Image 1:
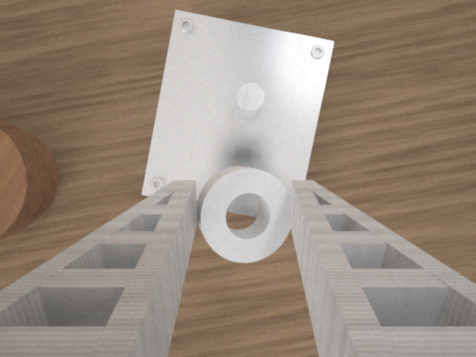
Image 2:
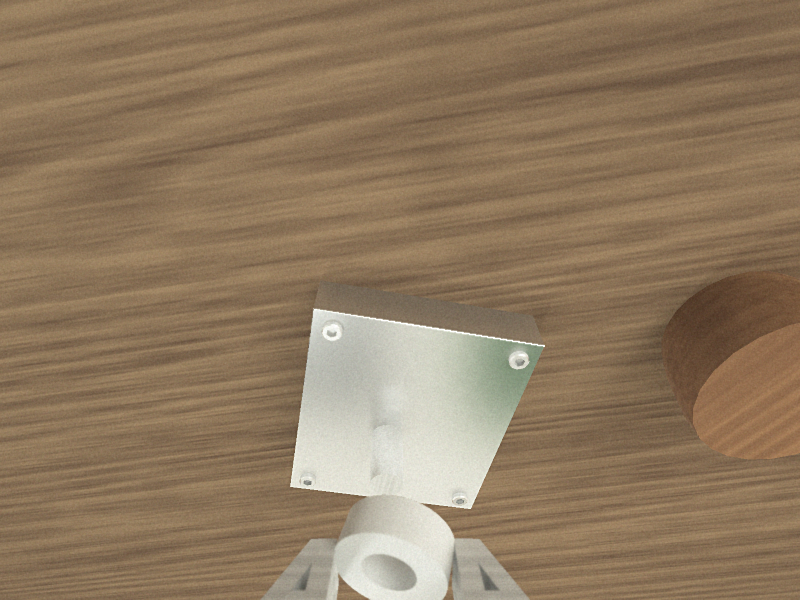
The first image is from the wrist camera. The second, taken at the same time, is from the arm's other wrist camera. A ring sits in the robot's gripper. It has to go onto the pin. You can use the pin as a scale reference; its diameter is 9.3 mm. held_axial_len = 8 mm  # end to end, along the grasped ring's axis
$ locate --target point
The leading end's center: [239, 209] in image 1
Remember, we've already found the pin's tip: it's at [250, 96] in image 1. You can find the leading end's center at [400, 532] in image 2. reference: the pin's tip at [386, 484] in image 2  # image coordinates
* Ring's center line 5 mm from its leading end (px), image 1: [244, 213]
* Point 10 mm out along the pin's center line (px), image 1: [251, 90]
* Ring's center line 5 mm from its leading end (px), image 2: [393, 557]
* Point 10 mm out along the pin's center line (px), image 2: [385, 517]
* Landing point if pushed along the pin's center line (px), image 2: [399, 397]
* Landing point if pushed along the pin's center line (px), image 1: [240, 194]
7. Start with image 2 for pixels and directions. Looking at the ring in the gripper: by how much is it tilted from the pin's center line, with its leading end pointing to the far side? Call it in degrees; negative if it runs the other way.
3
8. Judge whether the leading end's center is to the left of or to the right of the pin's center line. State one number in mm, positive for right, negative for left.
3
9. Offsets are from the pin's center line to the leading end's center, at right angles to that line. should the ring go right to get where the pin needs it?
no
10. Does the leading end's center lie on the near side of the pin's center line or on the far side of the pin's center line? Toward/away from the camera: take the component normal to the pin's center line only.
Near side
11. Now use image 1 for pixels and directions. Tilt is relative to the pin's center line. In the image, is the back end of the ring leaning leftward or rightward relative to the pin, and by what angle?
Rightward, 15°
